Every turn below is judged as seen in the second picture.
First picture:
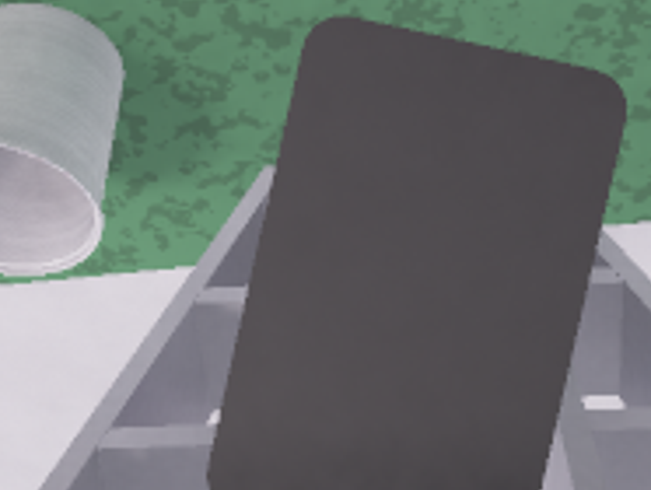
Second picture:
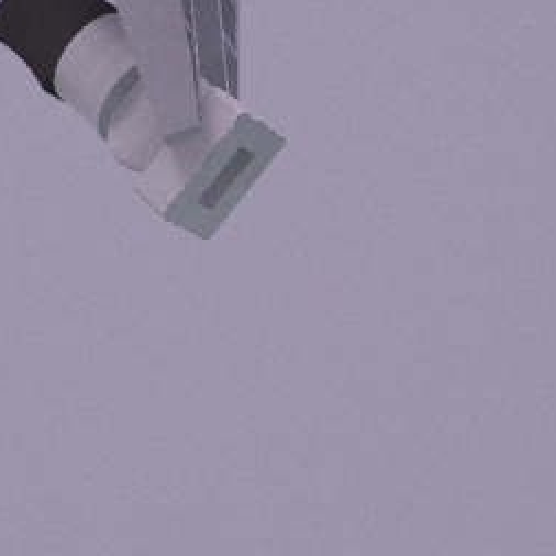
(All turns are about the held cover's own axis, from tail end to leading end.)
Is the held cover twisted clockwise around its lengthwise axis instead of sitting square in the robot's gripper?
no
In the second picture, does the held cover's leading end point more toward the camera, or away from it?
toward
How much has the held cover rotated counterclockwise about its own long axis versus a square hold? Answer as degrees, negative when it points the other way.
16
